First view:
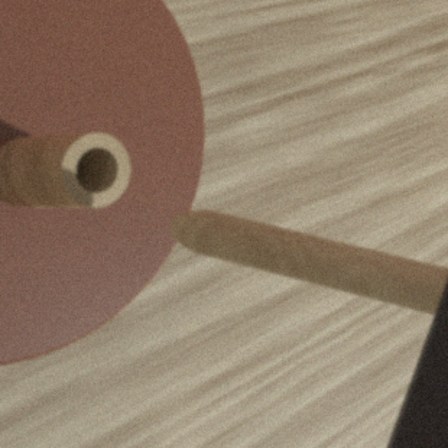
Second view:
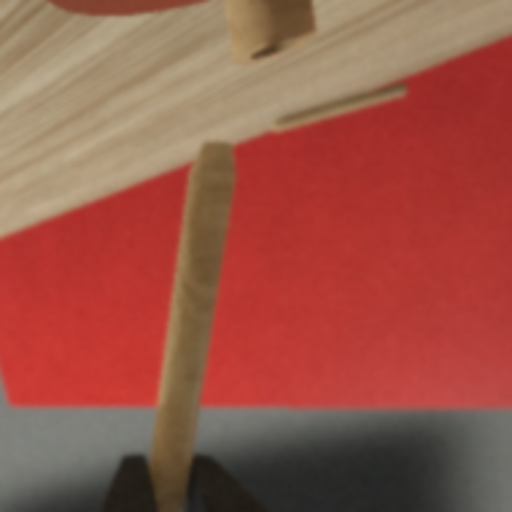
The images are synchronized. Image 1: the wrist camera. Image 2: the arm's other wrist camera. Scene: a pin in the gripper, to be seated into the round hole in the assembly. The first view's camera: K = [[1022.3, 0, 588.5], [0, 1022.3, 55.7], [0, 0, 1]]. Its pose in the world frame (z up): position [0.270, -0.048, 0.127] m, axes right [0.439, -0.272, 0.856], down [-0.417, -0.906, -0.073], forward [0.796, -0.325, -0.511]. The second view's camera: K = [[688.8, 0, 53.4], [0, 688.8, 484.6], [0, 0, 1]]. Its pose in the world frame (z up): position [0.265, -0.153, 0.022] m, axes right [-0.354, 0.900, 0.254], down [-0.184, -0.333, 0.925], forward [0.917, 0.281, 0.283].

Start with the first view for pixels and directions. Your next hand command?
Swing the pin's tail end 12° up in the image and 16° towards the camera, pivoting on its tip. Move the pin 7.1 mm up in the image and 6.2 mm towards the camera. Then push it straight in.
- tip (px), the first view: (179, 225)
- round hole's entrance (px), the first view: (97, 170)
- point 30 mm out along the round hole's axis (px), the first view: (256, 166)
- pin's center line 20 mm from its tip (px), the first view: (313, 259)
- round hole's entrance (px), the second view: (274, 48)
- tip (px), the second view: (217, 143)
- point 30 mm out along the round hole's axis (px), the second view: (311, 295)
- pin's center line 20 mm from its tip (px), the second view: (192, 309)
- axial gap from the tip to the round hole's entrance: 8.8 mm
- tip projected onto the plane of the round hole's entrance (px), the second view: (203, 66)
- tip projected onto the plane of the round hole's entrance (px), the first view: (136, 224)

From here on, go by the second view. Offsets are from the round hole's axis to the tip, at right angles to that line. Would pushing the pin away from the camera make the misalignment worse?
No

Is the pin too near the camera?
Yes
